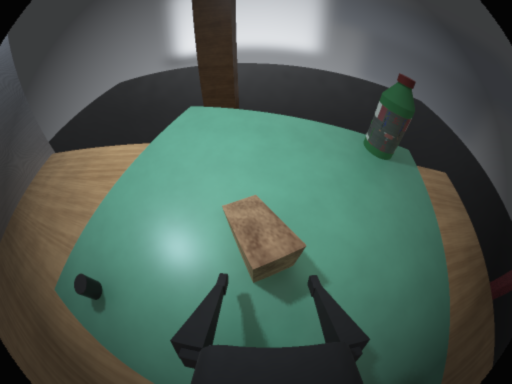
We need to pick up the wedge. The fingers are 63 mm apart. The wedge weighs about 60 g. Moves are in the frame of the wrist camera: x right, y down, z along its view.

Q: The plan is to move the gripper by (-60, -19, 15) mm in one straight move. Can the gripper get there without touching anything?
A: No

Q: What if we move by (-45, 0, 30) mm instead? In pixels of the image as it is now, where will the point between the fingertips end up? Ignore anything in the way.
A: (219, 264)

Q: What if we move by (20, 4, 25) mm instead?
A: (288, 271)

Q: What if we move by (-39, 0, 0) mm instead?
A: (218, 279)
